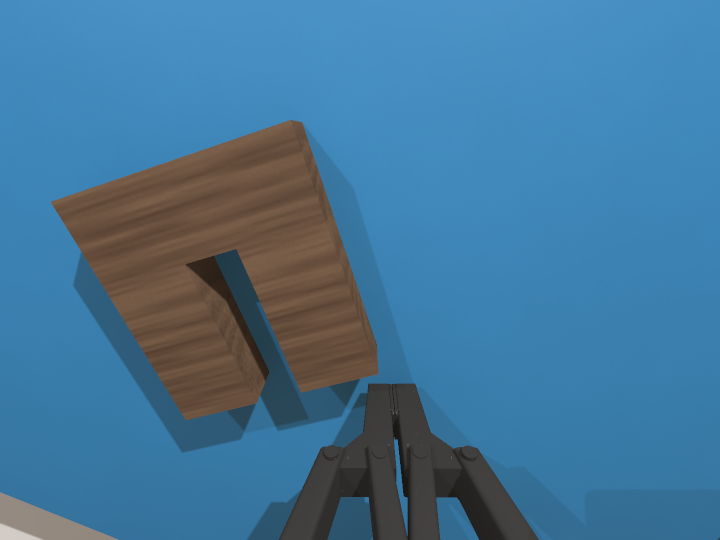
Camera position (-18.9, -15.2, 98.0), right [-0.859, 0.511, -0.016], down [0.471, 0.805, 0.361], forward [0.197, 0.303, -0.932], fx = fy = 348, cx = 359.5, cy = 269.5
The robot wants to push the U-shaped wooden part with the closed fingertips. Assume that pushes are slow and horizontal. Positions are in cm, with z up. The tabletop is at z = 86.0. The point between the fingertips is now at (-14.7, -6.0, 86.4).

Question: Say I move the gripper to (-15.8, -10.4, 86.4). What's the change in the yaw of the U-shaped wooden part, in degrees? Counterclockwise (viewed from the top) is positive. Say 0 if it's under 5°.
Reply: 18

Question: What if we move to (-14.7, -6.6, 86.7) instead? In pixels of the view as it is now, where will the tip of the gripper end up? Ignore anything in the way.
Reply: (384, 388)

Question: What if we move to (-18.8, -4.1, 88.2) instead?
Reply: (520, 420)
